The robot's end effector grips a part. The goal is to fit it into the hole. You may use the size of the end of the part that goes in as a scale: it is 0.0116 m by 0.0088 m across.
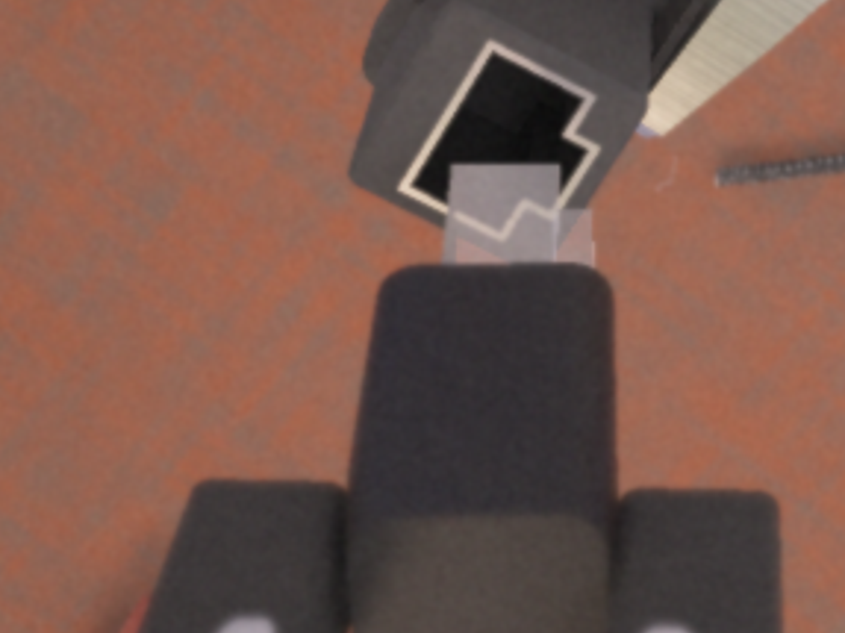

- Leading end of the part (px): [507, 241]
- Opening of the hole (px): [496, 142]
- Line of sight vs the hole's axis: 28°
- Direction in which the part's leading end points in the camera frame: [-0.04, -0.41, 0.91]
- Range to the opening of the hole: 15.2 cm
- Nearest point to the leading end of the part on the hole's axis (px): [480, 229]
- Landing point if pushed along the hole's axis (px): [521, 154]
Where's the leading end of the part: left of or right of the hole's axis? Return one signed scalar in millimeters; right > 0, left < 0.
2
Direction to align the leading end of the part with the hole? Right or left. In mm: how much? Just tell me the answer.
Left, 2 mm
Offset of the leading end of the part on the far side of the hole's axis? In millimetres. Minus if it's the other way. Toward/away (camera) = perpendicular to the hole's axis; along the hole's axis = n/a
1
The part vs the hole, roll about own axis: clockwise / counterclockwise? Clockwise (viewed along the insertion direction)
Counterclockwise
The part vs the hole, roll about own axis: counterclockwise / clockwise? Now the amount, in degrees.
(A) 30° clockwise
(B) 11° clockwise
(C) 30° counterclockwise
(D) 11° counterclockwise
C
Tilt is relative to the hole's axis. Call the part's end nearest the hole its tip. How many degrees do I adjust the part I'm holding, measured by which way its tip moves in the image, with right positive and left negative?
3°
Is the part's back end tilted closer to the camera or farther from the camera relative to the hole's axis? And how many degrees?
Farther, 1°
